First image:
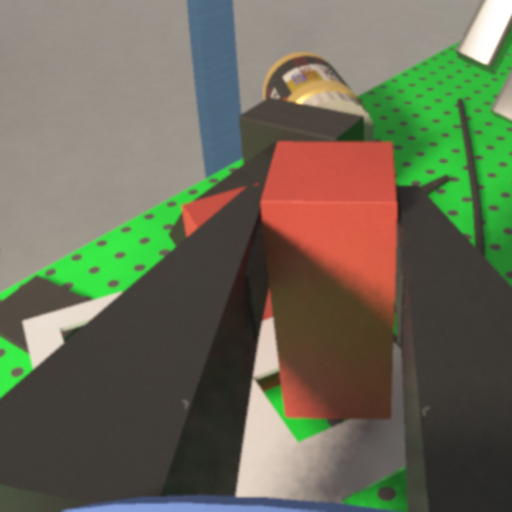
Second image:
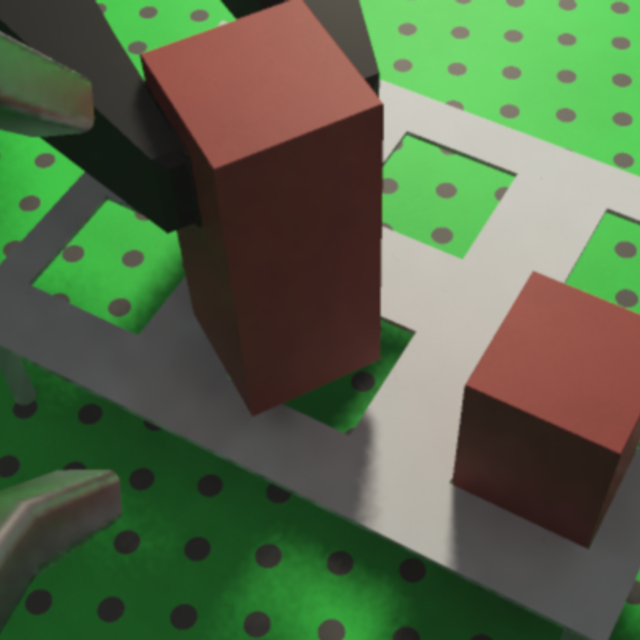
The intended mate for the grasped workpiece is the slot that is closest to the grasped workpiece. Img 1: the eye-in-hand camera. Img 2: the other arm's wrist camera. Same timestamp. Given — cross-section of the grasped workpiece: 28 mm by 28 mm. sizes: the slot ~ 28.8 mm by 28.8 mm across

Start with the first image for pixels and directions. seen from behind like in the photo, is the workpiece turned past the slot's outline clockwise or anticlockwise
clockwise
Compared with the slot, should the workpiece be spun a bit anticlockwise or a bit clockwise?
anticlockwise
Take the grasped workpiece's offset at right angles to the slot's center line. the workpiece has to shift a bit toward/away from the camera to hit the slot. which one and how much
away, 3.5 mm
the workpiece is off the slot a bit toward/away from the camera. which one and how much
toward, 3.5 mm
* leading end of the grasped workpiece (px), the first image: (339, 381)
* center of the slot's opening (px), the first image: (318, 390)
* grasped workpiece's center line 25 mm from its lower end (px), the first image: (337, 316)
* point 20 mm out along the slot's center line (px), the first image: (314, 341)
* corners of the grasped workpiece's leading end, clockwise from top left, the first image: (294, 346), (388, 347), (391, 419), (285, 417)
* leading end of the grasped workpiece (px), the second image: (285, 336)
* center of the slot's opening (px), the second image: (322, 354)
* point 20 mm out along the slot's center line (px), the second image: (319, 295)
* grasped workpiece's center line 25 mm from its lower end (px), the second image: (277, 258)
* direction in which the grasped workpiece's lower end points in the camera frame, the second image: [0.01, 0.55, 0.83]
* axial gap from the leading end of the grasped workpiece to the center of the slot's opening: 7.0 mm
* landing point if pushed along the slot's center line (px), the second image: (287, 356)
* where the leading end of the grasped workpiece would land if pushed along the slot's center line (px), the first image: (340, 397)
